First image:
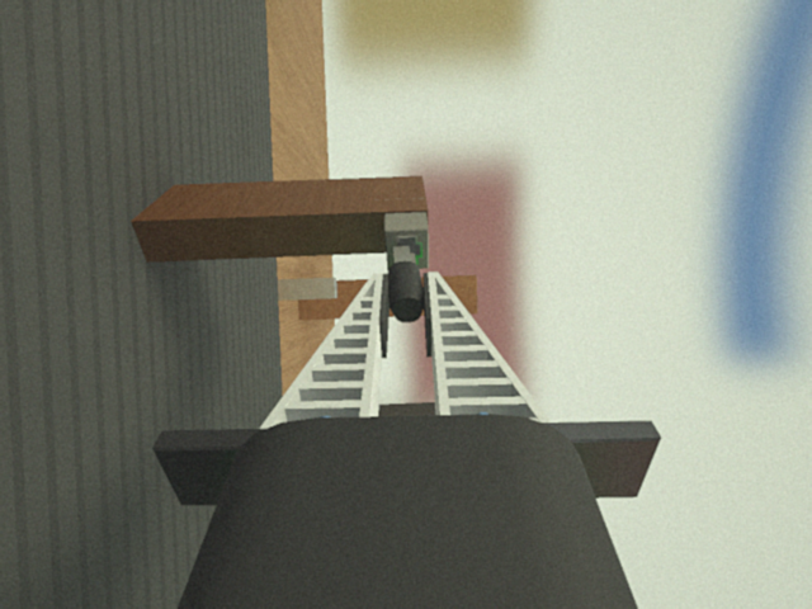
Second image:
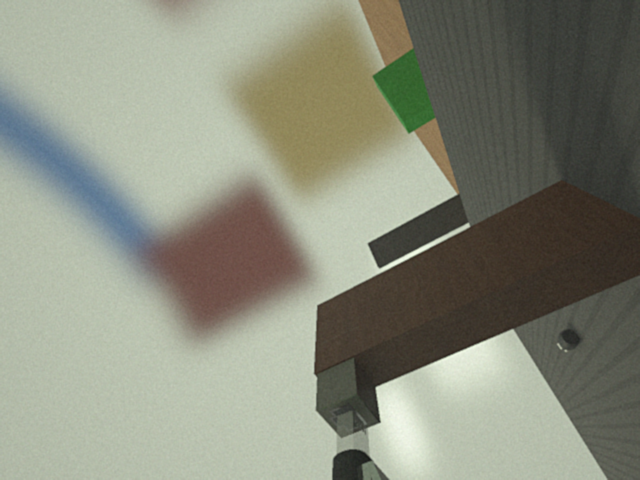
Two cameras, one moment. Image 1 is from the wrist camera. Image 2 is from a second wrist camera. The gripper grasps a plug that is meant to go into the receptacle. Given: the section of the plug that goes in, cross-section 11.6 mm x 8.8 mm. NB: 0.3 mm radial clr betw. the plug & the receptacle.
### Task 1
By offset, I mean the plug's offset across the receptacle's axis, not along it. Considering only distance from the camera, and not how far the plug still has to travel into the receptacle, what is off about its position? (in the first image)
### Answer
It is too far from the camera
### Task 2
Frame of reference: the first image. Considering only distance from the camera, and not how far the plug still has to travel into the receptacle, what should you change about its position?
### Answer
Move it closer to the camera
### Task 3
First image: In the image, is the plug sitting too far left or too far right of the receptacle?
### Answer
Left
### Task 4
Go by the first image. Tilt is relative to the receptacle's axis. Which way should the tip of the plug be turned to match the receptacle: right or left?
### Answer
Right
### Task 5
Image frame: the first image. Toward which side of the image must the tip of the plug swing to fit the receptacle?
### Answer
Right
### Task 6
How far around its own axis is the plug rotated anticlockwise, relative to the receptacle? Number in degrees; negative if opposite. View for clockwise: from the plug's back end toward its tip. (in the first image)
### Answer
0
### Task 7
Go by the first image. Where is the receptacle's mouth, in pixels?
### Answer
[407, 250]
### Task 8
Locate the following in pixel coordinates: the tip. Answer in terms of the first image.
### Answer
[401, 258]
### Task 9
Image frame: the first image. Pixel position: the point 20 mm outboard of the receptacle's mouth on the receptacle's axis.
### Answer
[408, 273]
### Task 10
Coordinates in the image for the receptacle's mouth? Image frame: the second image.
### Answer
[348, 417]
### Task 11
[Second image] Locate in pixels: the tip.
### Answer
[352, 421]
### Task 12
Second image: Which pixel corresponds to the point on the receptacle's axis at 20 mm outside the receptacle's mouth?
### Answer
[351, 469]
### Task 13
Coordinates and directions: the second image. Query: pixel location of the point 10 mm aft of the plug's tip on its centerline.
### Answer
[353, 447]
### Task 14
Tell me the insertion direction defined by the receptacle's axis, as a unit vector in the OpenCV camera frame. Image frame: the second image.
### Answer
[0.02, -0.44, 0.90]
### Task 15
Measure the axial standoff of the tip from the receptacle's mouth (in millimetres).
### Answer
4.1 mm
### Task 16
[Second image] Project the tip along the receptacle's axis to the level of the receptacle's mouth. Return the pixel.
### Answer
[352, 412]
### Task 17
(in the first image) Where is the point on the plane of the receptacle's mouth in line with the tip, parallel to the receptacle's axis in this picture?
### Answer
[401, 254]
